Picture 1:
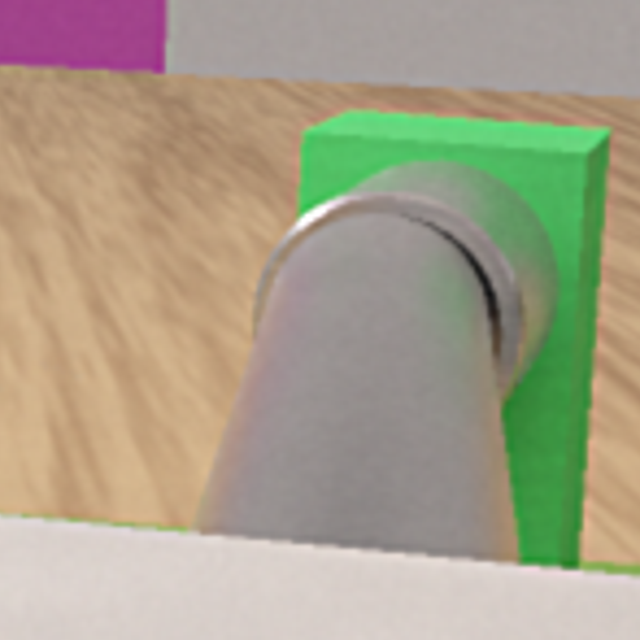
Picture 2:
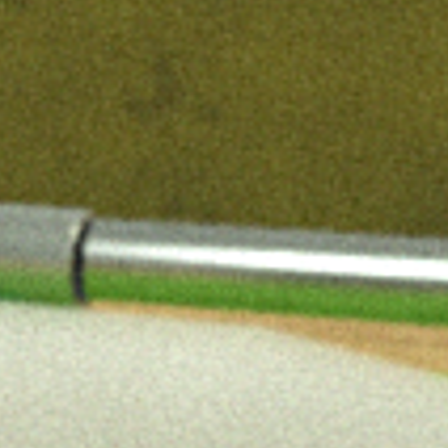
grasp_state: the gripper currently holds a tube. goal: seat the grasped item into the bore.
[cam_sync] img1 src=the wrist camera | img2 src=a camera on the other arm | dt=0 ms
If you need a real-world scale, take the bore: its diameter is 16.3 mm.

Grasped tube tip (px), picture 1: [377, 323]
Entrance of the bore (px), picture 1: [387, 329]
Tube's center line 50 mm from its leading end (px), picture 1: [363, 462]
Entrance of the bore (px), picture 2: [87, 261]
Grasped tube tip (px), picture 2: [92, 260]
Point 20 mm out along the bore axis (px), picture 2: [189, 270]
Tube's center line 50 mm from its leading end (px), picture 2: [366, 278]
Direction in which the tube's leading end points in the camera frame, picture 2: [-0.96, -0.07, 0.27]
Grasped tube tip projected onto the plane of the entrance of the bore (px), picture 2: [86, 259]
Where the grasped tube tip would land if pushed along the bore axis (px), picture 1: [379, 321]
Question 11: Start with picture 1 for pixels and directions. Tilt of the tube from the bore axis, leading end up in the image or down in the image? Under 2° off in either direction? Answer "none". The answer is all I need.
none
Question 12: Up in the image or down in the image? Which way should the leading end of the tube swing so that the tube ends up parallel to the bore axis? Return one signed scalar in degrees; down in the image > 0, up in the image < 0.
1
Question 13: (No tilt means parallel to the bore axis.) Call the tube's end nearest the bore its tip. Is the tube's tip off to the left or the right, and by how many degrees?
The left, 8°
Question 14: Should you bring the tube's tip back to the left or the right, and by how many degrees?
The right, 8°
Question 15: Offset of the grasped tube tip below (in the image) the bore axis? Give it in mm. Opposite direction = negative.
-0.6
